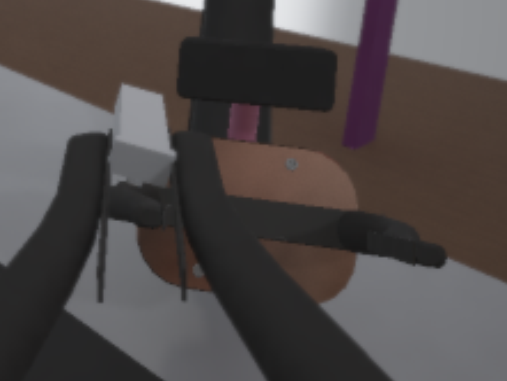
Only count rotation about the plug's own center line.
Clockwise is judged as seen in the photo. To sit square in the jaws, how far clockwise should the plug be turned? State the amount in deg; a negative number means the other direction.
-17.8

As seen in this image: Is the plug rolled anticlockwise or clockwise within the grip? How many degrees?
clockwise, 17.8°

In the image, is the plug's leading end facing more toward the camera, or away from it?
away
